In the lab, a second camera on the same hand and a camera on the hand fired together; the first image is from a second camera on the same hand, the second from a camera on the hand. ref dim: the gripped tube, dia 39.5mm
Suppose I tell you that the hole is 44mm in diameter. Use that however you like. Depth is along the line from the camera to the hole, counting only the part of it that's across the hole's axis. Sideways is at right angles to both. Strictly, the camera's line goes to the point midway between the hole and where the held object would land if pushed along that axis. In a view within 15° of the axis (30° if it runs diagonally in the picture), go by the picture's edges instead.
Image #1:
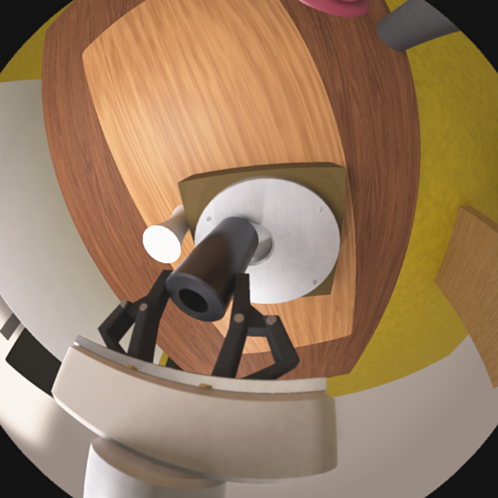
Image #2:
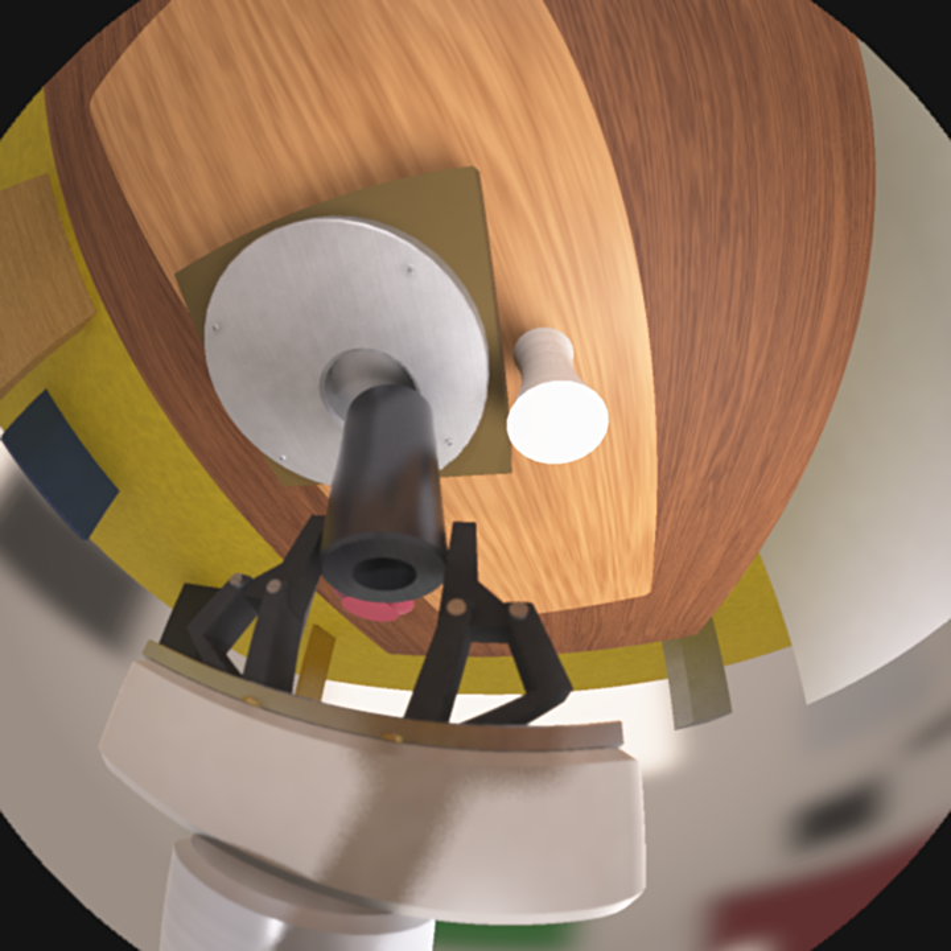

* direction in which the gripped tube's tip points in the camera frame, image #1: [0.28, -0.52, 0.81]
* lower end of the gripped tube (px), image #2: x=390, y=423
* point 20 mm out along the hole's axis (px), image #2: x=354, y=424
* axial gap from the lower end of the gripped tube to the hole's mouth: 5.5 mm
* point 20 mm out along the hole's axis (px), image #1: x=246, y=257

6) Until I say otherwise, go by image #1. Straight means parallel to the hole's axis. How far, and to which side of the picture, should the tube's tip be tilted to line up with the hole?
11° to the left

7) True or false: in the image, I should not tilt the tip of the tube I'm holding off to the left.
False

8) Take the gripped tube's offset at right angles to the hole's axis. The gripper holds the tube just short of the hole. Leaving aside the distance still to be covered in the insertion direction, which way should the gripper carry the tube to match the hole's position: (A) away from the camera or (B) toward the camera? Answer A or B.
A

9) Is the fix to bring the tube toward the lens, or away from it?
Away from the lens, 8.2 mm.

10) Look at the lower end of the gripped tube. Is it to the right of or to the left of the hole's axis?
left
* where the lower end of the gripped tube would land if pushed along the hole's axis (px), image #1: x=237, y=234
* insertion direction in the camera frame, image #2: [0.06, -0.70, 0.71]
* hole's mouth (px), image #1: x=248, y=245
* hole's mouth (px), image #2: x=368, y=397

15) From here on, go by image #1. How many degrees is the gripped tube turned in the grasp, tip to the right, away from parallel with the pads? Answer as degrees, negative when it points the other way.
12
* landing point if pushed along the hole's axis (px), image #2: x=392, y=415
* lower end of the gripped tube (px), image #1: x=236, y=237

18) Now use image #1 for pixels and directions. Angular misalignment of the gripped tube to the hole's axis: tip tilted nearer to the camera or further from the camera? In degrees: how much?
nearer, 3°

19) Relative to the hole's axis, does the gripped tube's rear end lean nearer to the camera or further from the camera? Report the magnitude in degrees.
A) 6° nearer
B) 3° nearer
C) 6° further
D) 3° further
D
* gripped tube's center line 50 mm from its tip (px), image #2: x=385, y=508
